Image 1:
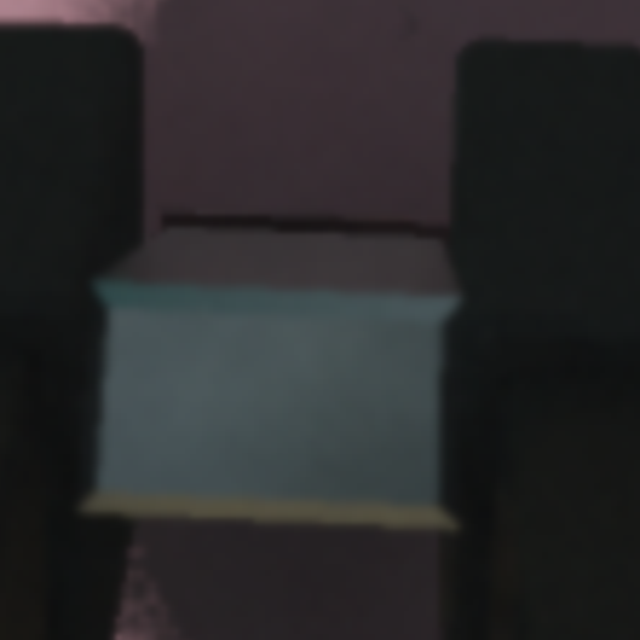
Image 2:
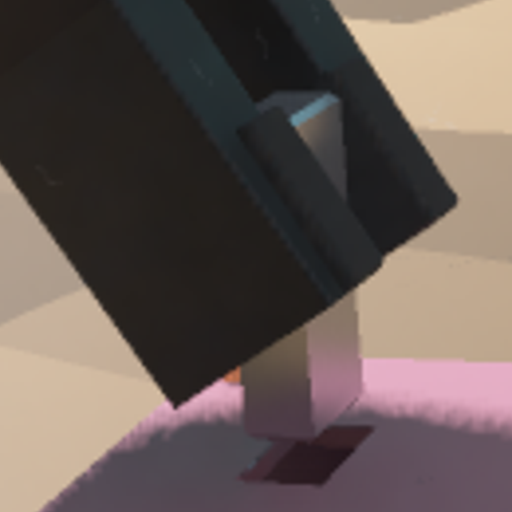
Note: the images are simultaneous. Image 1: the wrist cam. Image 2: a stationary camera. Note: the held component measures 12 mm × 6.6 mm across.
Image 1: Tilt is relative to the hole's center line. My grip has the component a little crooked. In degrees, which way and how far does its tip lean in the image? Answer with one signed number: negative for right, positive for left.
-2°
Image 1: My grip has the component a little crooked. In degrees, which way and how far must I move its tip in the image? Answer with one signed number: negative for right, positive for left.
2°
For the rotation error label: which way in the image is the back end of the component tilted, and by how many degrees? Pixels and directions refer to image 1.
Left, 2°
